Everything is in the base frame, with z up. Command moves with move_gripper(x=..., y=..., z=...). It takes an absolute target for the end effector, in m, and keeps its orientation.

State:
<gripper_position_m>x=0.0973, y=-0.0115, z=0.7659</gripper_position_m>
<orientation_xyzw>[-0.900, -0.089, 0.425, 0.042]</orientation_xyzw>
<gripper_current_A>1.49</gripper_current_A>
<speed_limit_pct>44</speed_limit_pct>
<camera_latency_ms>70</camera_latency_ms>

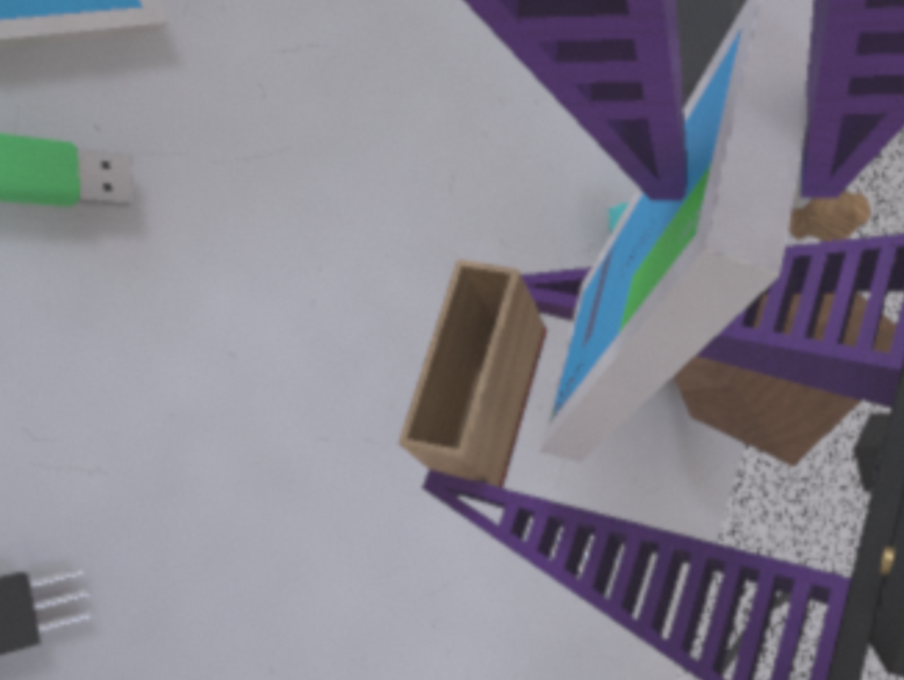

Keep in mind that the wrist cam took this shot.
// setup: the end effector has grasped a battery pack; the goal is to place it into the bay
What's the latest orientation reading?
[-0.900, -0.089, 0.425, 0.042]
